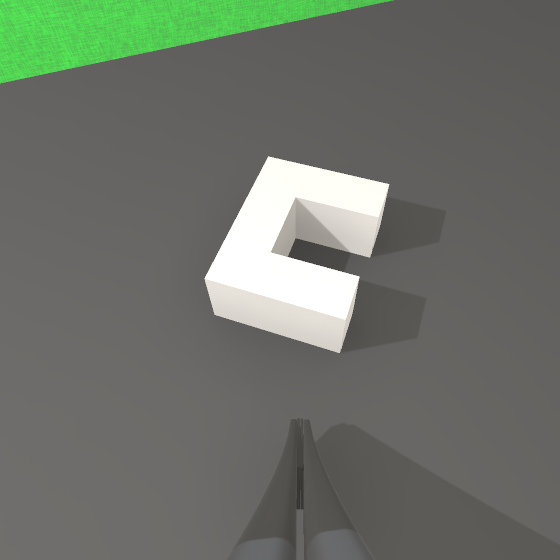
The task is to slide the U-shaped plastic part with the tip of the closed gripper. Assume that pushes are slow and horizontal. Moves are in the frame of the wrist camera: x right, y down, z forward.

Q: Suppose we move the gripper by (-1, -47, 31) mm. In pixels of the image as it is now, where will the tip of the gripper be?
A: (295, 308)

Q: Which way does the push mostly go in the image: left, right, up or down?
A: up

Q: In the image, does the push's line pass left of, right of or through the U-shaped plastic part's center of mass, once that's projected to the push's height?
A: Through it

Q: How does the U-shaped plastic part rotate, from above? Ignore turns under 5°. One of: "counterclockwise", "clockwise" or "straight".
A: straight
